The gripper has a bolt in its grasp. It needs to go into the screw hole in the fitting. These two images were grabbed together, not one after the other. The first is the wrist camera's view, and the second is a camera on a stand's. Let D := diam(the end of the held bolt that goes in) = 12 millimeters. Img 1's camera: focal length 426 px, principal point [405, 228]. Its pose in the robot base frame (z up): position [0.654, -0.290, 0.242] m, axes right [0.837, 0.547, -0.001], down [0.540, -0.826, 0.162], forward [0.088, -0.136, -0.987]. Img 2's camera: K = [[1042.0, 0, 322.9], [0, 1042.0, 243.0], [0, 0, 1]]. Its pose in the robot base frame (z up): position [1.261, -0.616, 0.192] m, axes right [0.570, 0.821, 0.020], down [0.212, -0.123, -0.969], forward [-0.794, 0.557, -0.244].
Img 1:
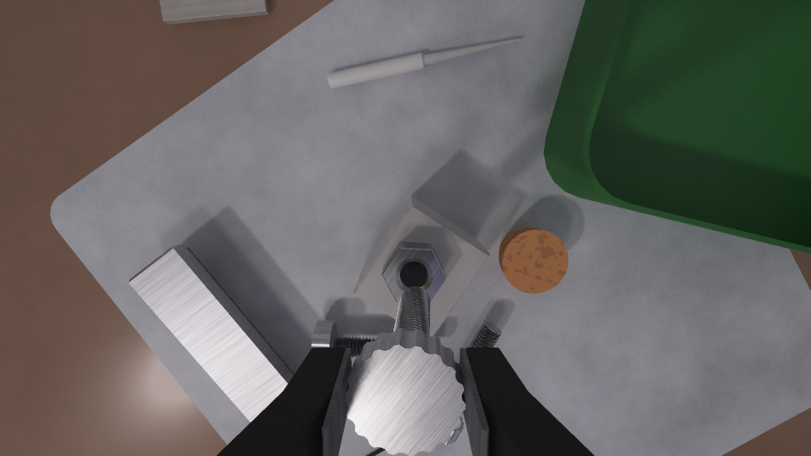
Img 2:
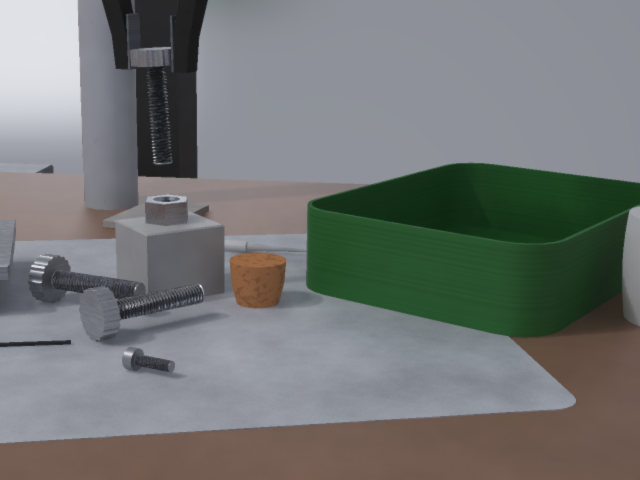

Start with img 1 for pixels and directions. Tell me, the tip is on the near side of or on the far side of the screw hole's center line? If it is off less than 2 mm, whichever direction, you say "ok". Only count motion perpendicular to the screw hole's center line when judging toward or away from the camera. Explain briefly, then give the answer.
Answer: Img 1: tip at [415, 300], screw hole at [414, 276]
Img 2: tip at [163, 163], screw hole at [166, 199]
Let g be the gap along the axis, d the offset away from img 1's camera, and s the offset to the right in img 1
s ≈ -0.3 mm
In img 1 it looks 9.5 mm out along the axis: 0.27 g + 0.96 d = 9.5
In img 2 it looks 22.1 mm out along the axis: 0.98 g - 0.18 d - 0.09 s = 22.1
Solving: g = 23.1 mm, d = 3.4 mm
Answer: Far side

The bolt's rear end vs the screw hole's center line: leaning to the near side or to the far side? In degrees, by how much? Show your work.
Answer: If it were straight, the bolt would be seen about 19° from end-on
It's seen about 20° from end-on
Its rear end leans 20 - 19 = 1° to the far side, so its tip points to the near side
Answer: Far side, 1°

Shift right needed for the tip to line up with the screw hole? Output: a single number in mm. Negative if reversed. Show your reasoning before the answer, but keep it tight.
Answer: Tip at [415, 300], screw hole at [414, 276]
Gap along the axis ≈ 23.2 mm
Pushed straight in, it lands at [414, 283]
Its miss has a component of 0.6 px left
Scale that way ≈ 2.23 px/mm
Offset = 0.6 / 2.23 = 0.3 mm
Answer: +0.3

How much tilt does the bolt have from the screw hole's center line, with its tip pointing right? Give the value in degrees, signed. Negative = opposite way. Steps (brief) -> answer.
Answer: Tip at [415, 300]
50 mm back along its center line: [408, 362]
If it were straight, that would be at [419, 359]
The difference has a component of 10.7 px left
At about 3.58 px/mm, that's 10.7 / 3.58 = 3.0 mm
Its rear end leans asin(3.0 / 50) = 3° that way, so its tip points right
Answer: +3
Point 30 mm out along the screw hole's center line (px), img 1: [415, 298]
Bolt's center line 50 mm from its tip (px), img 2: [156, 80]
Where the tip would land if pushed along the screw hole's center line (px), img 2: [163, 200]

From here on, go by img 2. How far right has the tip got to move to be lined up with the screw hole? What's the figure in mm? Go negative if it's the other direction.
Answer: +1.7

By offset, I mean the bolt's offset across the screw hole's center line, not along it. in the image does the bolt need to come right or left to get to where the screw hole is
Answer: right
